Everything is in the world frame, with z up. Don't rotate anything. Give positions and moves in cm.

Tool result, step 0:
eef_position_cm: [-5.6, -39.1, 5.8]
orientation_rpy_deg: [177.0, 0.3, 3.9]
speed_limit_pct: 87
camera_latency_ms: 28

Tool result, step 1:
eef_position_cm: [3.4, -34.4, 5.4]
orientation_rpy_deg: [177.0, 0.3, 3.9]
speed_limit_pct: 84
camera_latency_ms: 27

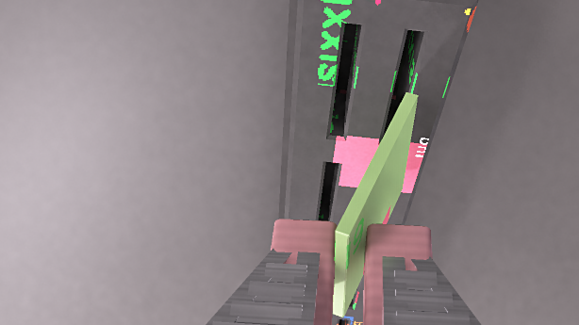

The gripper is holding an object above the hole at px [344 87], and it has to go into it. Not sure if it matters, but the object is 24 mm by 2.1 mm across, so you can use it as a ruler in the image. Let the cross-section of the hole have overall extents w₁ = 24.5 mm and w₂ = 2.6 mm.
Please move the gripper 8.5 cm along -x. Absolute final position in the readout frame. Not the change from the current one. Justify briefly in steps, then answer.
Now at [3.4, -34.4, 5.4]
Move by [-8.5, 0.0, 0.0]
x: 3.4 - 8.5 = -5.1
y: -34.4 + 0.0 = -34.4
z: 5.4 + 0.0 = 5.4
Final answer: [-5.1, -34.4, 5.4]

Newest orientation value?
[177.0, 0.3, 3.9]
